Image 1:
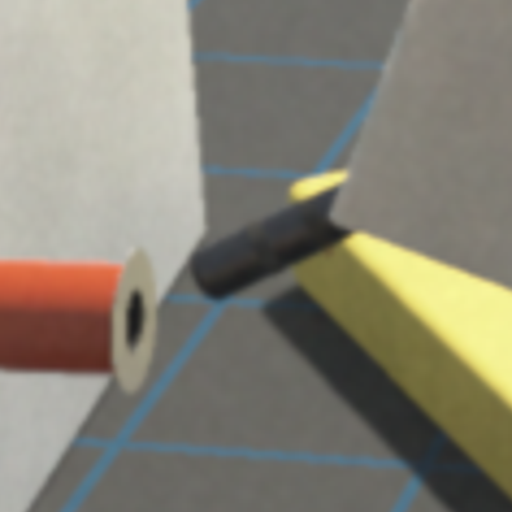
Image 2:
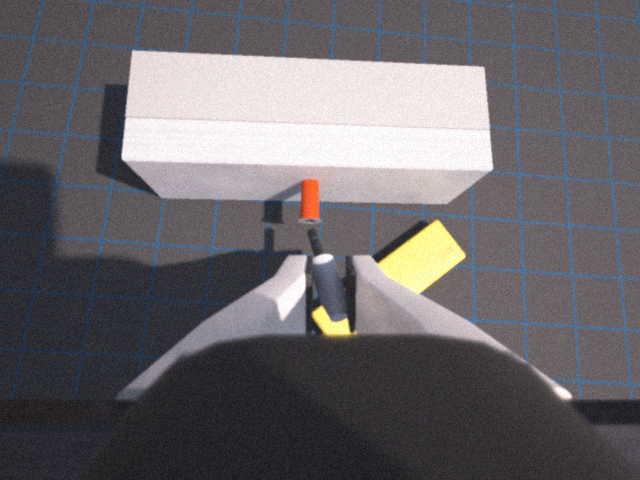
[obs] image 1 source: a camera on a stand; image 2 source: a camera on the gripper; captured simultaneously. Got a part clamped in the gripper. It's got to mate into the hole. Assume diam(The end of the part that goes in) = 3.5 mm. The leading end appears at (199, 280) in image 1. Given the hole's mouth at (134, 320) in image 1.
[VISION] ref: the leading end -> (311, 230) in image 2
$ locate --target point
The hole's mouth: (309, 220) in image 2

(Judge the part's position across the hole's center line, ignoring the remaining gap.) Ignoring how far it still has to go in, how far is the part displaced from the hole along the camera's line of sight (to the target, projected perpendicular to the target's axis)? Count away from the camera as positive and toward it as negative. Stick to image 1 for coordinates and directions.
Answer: -0.9 mm

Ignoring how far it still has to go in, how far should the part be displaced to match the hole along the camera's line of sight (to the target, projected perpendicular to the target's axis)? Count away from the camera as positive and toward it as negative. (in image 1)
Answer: +0.9 mm

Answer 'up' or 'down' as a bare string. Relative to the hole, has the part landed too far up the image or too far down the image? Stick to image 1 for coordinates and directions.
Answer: up

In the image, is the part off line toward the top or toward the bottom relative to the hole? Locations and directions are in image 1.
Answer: Toward the top

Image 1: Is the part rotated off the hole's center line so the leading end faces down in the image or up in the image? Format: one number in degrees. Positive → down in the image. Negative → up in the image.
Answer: 28

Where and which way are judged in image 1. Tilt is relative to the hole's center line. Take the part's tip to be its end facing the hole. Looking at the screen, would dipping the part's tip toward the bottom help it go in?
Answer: No
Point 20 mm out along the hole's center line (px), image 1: (453, 332)
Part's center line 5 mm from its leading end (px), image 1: (272, 244)
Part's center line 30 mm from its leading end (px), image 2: (334, 302)
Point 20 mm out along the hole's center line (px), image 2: (309, 274)
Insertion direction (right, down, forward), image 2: [0.00, -0.98, 0.20]
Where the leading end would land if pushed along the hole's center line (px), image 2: (311, 219)
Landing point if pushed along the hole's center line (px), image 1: (132, 277)
